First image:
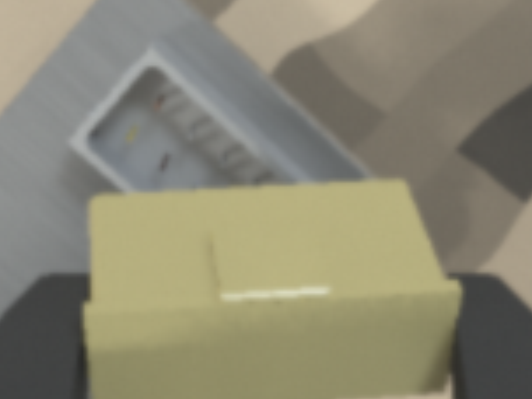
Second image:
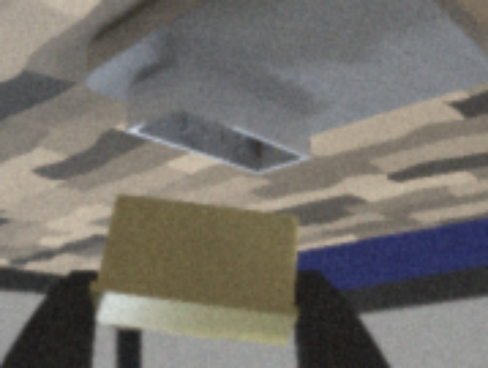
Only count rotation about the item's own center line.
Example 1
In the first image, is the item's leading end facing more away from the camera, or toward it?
Away
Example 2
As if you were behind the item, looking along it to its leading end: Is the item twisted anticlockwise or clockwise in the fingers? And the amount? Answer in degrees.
Clockwise, 1°
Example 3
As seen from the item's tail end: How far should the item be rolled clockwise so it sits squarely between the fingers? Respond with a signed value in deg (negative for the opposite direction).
-1
